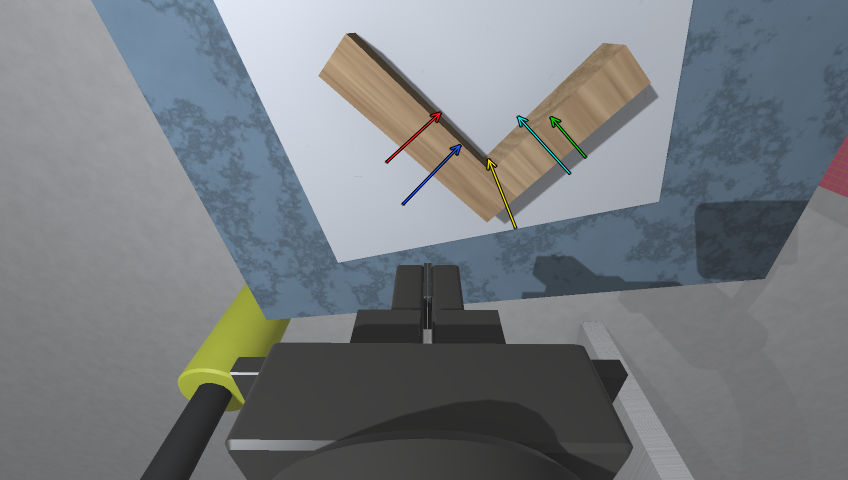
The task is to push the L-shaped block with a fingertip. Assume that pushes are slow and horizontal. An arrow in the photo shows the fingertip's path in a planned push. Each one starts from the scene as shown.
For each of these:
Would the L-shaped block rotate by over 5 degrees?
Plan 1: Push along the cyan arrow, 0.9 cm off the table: Yes
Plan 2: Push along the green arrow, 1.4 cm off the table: Yes
